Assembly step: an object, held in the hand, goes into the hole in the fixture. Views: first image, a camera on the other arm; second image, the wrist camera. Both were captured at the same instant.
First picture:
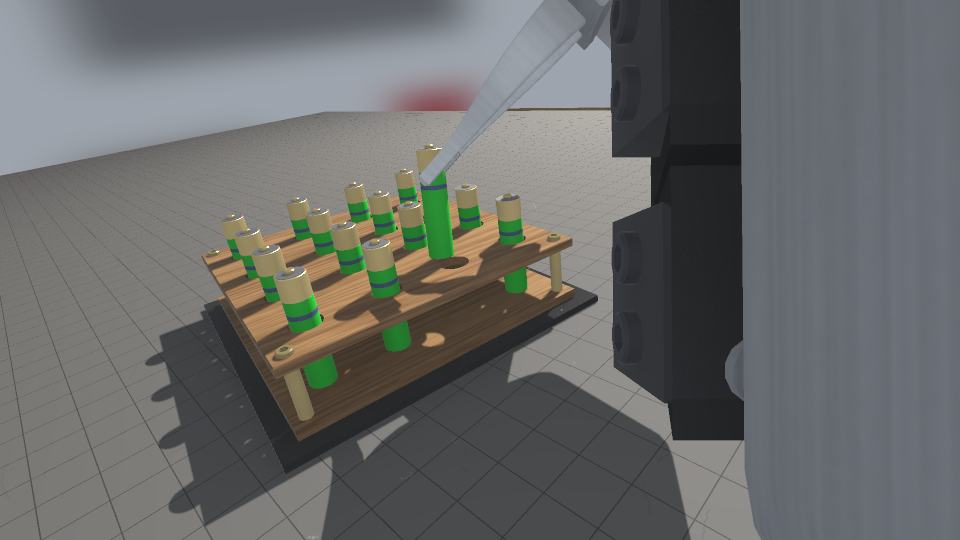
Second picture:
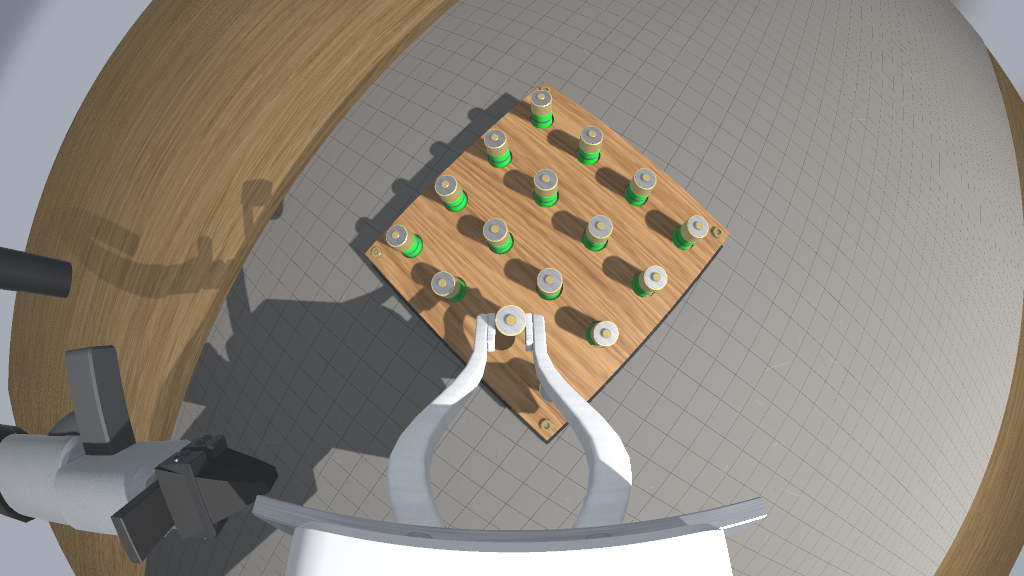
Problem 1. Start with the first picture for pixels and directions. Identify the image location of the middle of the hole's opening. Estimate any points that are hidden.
(453, 262)

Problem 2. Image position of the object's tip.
(441, 255)

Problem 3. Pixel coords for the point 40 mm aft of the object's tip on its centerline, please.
(430, 158)

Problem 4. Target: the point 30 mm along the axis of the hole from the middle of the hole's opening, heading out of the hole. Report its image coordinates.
(442, 192)

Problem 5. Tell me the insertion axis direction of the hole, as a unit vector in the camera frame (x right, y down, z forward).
[0.12, 0.90, 0.42]

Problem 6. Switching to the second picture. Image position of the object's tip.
(508, 324)

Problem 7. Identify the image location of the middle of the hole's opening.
(501, 336)

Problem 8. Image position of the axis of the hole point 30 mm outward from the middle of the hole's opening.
(491, 336)

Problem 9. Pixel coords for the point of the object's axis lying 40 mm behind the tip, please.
(510, 320)

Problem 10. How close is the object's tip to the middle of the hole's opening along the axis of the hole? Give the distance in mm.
2 mm

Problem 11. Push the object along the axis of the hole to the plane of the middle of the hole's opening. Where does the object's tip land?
(508, 324)

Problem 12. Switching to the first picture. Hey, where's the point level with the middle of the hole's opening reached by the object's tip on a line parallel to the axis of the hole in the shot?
(442, 259)

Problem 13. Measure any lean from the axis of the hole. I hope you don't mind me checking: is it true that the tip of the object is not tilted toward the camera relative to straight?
No

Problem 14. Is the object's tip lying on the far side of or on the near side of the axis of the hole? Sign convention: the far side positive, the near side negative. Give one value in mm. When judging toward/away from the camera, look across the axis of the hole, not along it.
5

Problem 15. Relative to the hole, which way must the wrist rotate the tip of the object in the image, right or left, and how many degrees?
Right, 2.6 degrees
